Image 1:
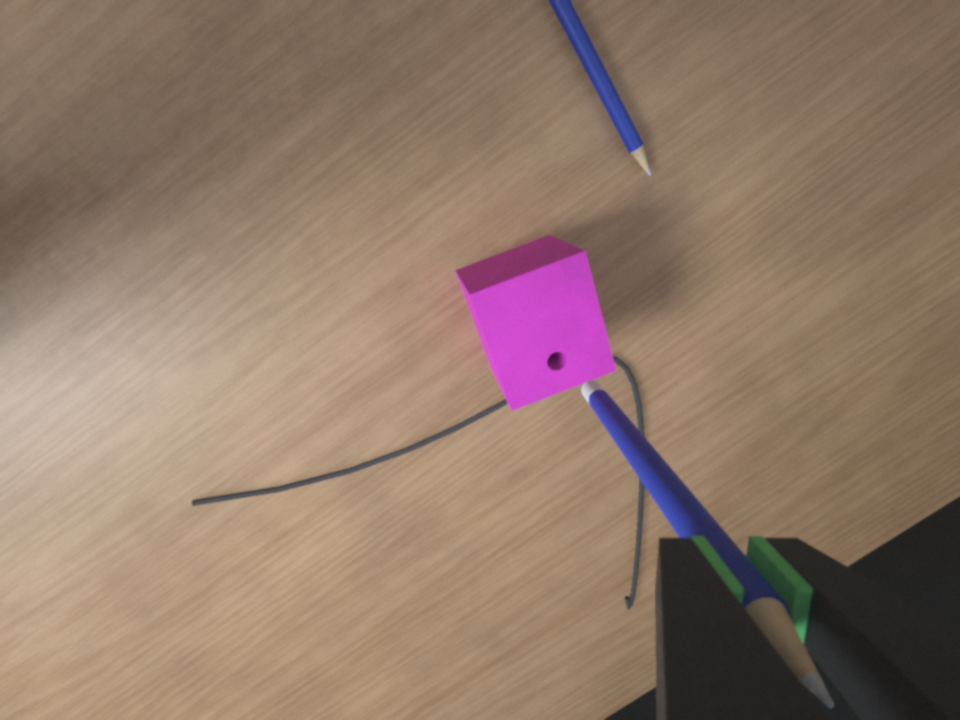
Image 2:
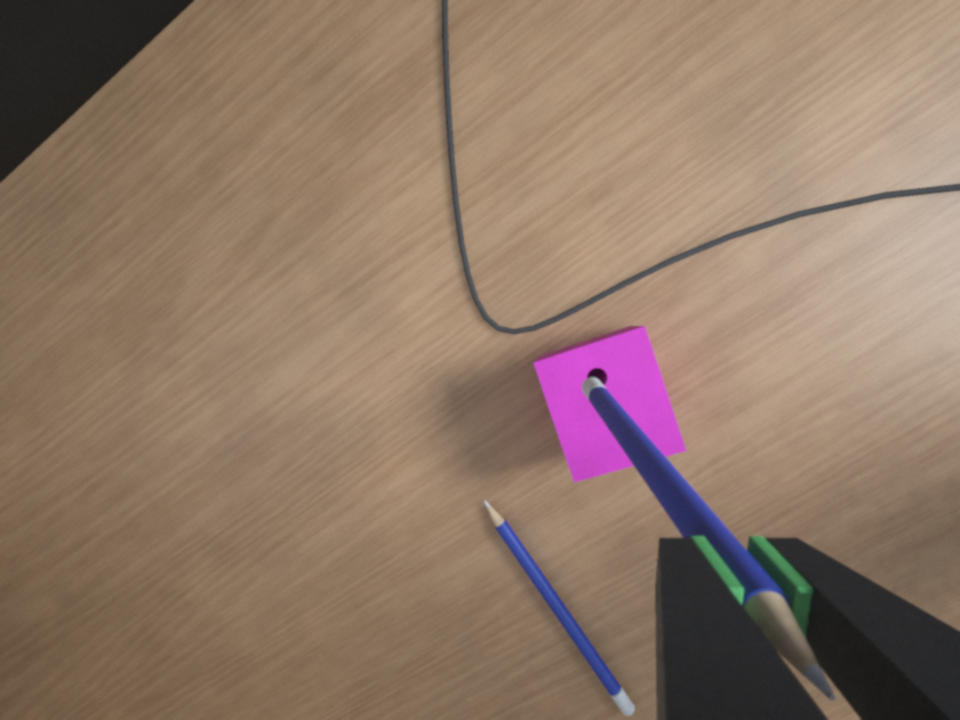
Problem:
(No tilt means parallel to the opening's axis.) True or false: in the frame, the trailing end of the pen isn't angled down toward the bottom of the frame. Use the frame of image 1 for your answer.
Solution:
True
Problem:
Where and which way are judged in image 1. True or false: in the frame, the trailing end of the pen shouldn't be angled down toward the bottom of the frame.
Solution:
False
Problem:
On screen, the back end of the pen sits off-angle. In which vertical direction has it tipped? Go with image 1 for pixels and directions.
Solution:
Up
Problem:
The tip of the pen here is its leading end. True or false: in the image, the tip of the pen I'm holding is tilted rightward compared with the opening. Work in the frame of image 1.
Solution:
True
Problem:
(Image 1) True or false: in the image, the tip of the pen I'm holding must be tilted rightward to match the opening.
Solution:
False
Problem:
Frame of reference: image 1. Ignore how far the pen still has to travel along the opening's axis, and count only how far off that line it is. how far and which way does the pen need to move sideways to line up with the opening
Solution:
4.1 mm left
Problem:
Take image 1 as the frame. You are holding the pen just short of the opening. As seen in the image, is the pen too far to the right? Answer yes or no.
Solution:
Yes
